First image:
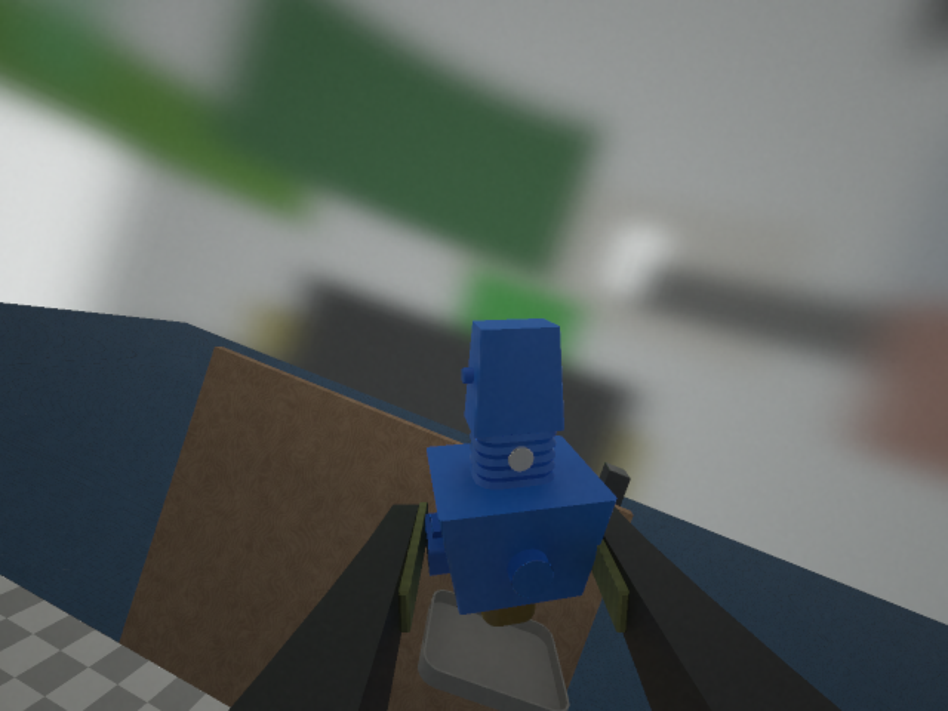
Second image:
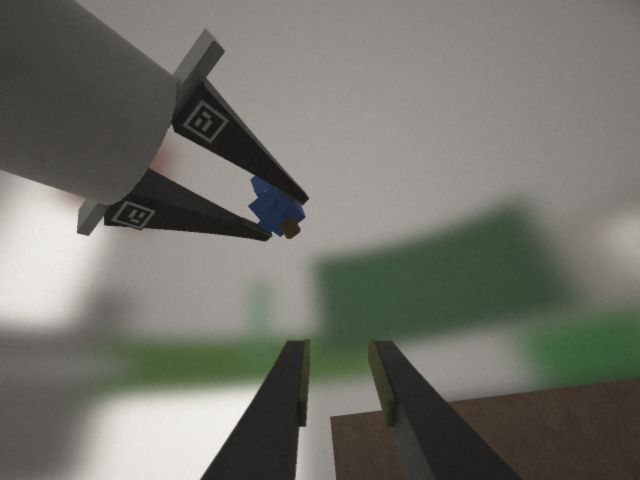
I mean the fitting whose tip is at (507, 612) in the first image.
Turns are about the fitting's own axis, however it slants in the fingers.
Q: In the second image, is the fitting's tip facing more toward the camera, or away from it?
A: toward

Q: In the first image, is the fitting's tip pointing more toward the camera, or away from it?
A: away

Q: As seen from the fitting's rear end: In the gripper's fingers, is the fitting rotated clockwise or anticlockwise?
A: anticlockwise

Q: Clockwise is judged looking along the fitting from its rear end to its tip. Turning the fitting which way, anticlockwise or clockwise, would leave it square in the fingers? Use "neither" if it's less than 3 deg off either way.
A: clockwise
